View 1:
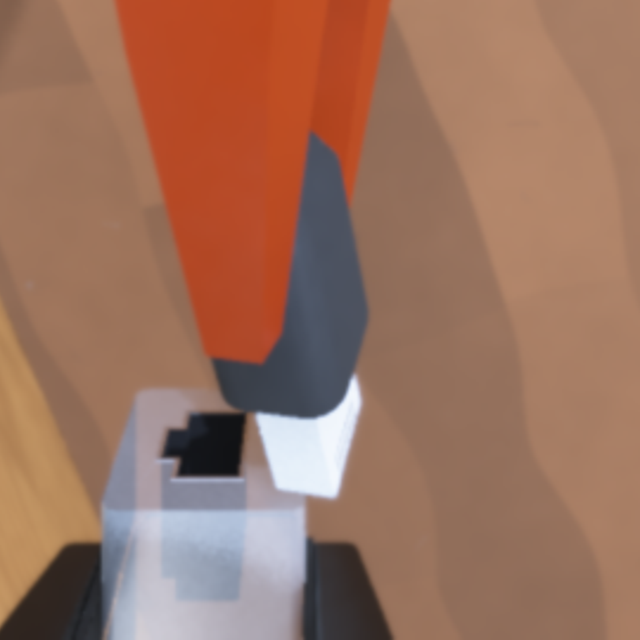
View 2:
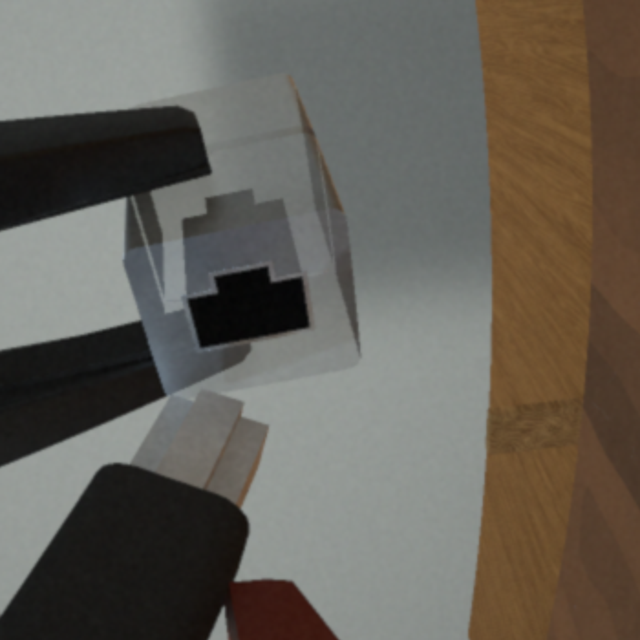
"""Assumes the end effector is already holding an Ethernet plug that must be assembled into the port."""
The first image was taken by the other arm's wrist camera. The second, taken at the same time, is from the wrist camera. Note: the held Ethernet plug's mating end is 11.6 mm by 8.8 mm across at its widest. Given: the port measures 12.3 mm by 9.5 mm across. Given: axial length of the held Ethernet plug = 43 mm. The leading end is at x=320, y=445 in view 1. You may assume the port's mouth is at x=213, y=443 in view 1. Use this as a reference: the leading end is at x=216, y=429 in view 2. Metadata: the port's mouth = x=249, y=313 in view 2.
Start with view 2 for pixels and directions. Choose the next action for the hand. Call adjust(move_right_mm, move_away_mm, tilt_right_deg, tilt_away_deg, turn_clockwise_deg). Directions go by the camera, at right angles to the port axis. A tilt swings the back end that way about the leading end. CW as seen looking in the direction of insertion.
adjust(5.0, -13.3, 21, 9, -18)
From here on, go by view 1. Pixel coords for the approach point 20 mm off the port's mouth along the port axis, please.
x=214, y=283
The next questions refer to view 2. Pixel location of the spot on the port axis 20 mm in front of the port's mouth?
x=270, y=459
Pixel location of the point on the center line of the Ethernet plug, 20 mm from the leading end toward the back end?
x=150, y=557
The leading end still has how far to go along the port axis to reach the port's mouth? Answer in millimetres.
4.0 mm
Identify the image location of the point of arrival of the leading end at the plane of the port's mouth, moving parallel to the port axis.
x=214, y=403
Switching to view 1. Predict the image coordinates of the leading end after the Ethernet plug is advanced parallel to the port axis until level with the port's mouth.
x=319, y=478
